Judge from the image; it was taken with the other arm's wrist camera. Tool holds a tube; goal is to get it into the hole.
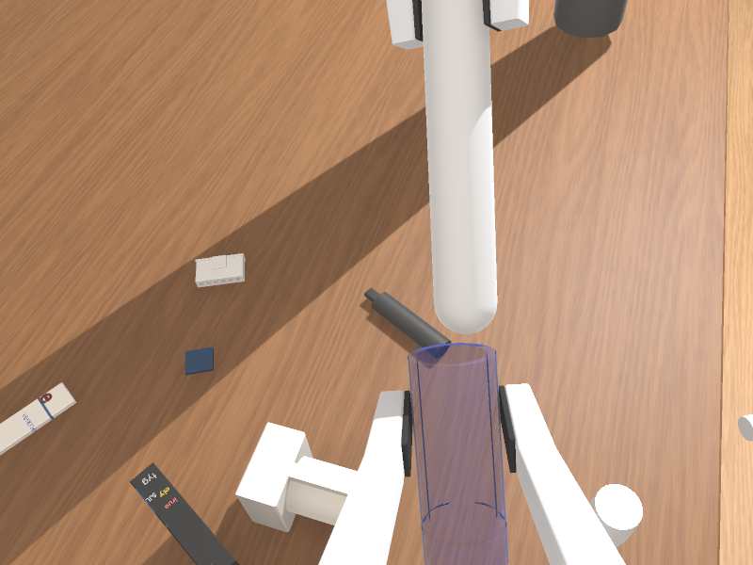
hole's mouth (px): (451,354)
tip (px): (466,333)
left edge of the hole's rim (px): (416,355)
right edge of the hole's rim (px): (487,352)
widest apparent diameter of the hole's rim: 71 px
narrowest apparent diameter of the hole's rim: 18 px
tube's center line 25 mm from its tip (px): (463,236)
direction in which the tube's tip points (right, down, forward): [0.05, 0.99, 0.12]
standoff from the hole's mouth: 6.1 mm
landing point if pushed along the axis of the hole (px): (468,356)
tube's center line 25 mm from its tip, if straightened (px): (460,236)
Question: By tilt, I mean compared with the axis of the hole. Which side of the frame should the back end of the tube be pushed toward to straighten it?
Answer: Left
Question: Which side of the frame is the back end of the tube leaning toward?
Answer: Right
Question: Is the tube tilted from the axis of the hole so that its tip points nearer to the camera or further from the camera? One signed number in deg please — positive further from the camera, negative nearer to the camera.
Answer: -1.4
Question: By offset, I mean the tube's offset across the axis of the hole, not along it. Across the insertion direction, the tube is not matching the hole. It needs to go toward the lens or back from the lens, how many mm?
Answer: Back from the lens, 2.9 mm.
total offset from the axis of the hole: 5.1 mm
